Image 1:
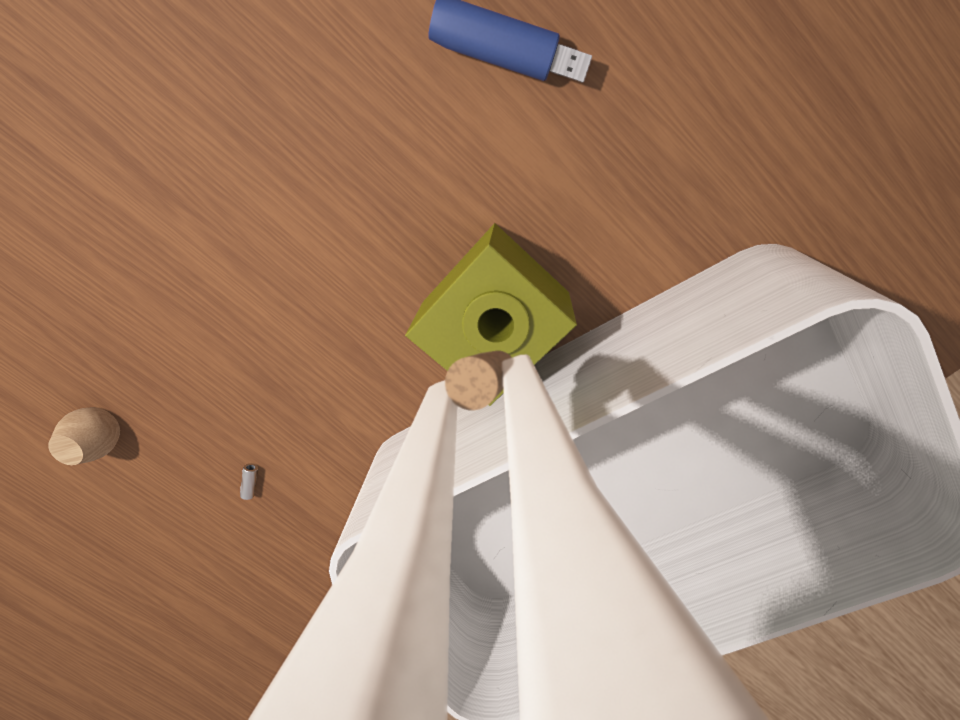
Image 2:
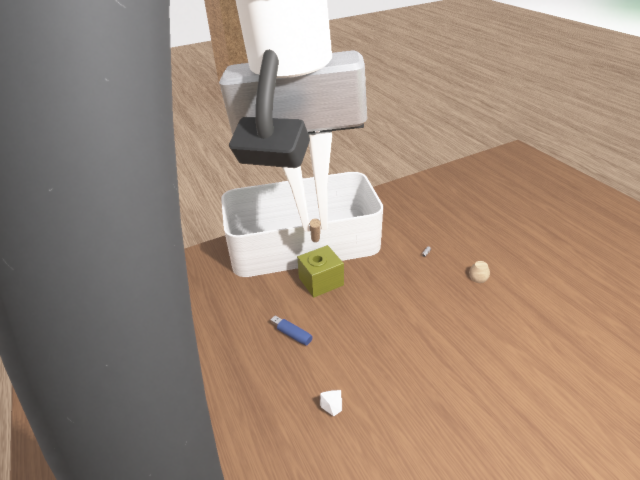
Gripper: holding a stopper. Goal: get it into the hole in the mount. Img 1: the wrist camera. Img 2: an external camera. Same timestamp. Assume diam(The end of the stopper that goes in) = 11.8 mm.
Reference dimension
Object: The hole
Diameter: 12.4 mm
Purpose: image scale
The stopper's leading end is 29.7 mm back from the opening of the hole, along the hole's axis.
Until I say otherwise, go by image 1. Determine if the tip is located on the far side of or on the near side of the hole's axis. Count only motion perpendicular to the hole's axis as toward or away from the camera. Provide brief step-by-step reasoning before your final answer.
Image 1: tip at [498, 367], hole at [495, 325]
Image 2: tip at [315, 238], hole at [317, 259]
Let g be the gap along the axis, d the offset away from image 1's camera, and s the offset to the right in image 1
s ≈ 2.3 mm
In image 1 it looks 12.0 mm out along the axis: 0.35 g + 0.94 d - 0.02 s = 12.0
In image 2 it looks 24.0 mm out along the axis: 0.75 g + 0.59 d + 0.31 s = 24.0
Solving: g = 29.7 mm, d = 1.8 mm
Answer: far side

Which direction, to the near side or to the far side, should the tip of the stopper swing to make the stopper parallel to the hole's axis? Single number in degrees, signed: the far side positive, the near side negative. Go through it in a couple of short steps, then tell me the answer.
Tip at [498, 367]
30 mm back along its center line: [475, 381]
If it were straight, that would be at [492, 419]
The difference has a component of 32.4 px to the near side
At about 3.68 px/mm, that's 32.4 / 3.68 = 8.8 mm
Its tail end leans asin(8.8 / 30) = 17° that way, so its tip points to the far side
Answer: -17

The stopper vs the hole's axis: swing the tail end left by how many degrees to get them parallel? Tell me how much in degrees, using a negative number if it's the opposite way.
-10

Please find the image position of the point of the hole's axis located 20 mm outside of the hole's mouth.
[492, 348]

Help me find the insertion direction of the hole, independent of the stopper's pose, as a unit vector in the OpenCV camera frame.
[0.07, -0.41, 0.91]

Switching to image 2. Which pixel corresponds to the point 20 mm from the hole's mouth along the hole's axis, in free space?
[316, 246]

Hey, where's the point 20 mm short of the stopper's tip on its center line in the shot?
[315, 229]

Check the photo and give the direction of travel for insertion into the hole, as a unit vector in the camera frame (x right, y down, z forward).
[0.04, 0.78, 0.63]

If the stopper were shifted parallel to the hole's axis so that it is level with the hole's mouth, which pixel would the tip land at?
[316, 257]

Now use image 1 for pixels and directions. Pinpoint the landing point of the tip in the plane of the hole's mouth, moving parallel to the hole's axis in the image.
[502, 331]
